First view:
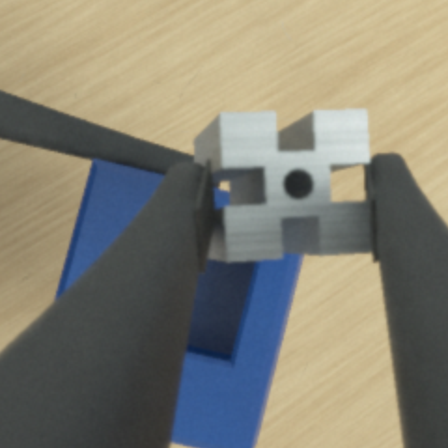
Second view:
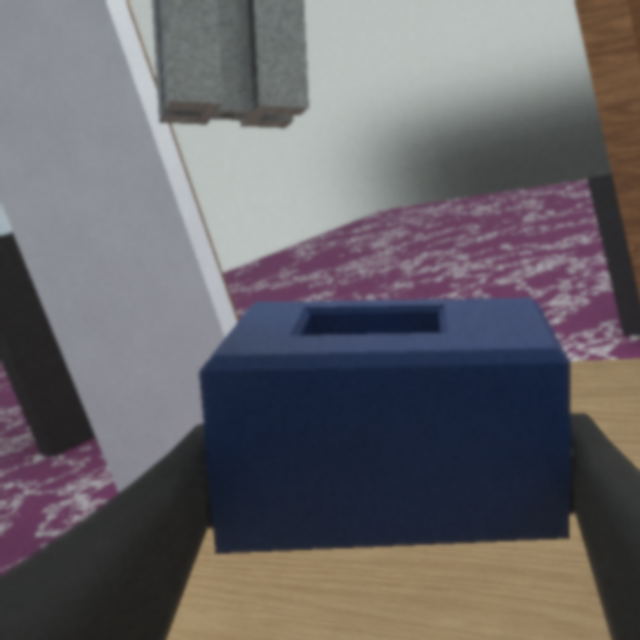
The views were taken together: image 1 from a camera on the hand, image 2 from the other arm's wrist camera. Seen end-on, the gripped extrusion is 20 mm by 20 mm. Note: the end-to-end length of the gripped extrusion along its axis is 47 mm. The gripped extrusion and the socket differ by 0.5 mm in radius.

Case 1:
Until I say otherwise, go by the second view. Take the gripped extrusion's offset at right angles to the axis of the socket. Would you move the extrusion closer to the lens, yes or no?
Yes
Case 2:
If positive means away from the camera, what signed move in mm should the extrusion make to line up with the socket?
-12 mm
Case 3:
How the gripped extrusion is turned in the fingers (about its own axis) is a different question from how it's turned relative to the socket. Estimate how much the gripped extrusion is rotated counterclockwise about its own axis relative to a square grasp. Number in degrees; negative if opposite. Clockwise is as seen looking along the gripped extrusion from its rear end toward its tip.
0
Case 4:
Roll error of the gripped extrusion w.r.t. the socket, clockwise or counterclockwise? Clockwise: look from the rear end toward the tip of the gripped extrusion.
Counterclockwise
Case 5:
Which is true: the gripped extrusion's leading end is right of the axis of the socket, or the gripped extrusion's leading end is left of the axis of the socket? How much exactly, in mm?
19 mm left
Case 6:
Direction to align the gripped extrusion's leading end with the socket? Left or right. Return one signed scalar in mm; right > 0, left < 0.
19
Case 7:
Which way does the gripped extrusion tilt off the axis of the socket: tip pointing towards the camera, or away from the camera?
Towards
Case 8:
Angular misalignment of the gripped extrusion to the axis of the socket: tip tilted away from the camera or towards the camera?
Towards
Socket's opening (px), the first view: [189, 297]
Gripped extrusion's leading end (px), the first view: [255, 195]
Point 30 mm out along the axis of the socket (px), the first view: [168, 298]
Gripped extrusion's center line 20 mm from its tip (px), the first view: [271, 191]
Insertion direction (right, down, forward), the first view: [-0.13, 0.08, 0.99]
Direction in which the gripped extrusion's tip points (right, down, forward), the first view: [-0.31, 0.04, 0.95]
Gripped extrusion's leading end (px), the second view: [231, 115]
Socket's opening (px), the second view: [372, 319]
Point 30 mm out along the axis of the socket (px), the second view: [363, 121]
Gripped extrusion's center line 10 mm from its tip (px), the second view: [228, 49]
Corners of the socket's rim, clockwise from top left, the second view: [310, 308], [438, 305], [440, 331], [296, 334]
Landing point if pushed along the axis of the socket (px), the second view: [246, 309]
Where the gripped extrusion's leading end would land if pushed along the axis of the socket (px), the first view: [265, 206]
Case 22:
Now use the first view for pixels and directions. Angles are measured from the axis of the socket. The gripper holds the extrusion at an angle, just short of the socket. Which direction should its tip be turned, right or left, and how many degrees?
Right, 11 degrees
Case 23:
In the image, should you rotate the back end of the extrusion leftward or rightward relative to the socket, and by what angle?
Leftward, 11°
